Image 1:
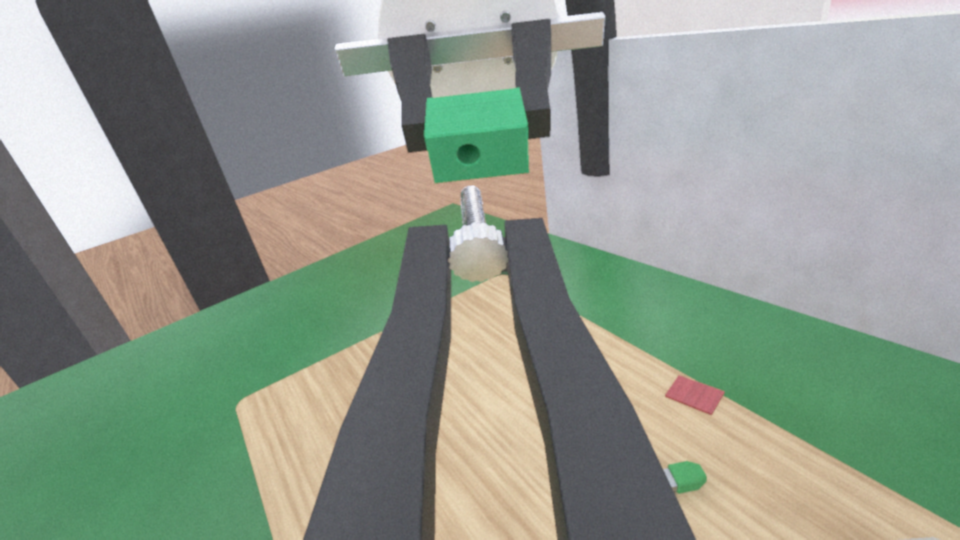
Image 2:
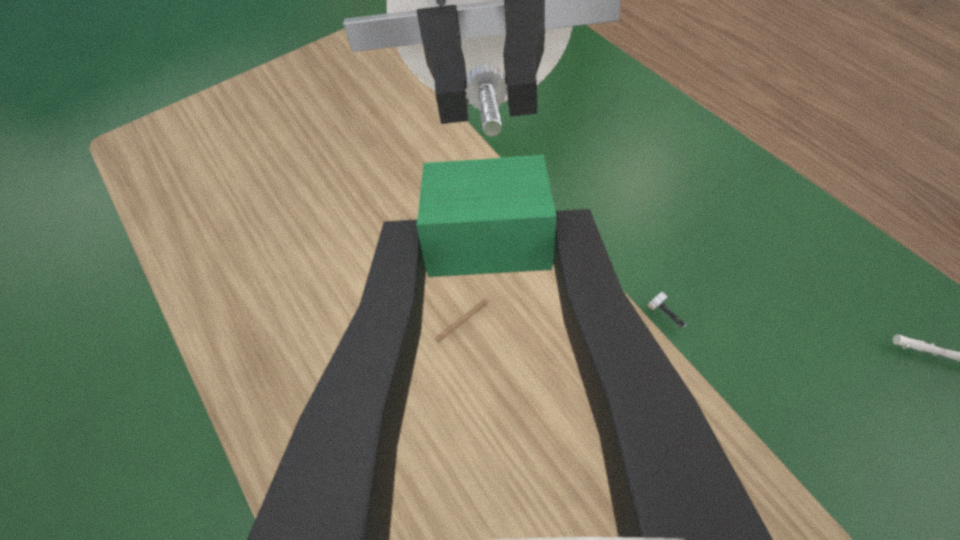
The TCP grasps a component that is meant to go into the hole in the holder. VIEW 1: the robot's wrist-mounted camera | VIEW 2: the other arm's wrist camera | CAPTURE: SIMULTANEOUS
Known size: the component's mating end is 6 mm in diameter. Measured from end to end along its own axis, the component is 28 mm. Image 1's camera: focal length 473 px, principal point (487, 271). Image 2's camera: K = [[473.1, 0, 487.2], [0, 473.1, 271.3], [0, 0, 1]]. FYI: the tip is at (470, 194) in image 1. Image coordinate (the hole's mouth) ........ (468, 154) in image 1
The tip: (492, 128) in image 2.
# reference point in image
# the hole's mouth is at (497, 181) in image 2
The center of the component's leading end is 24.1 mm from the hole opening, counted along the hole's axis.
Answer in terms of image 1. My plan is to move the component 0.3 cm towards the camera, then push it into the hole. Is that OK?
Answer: No. That move goes the wrong way. Tilt the component's tail end 2° left and 2° away from the camera, pivoting on its tip. Move the component 0.3 cm away from the camera. Then slide it straight in.
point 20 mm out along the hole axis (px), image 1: (470, 192)
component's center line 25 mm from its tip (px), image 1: (477, 253)
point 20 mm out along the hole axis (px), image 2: (494, 142)
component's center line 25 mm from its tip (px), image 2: (486, 87)
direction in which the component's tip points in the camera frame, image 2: [0.08, 0.75, -0.65]
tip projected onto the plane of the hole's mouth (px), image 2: (495, 174)
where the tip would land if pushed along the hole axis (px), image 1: (468, 147)
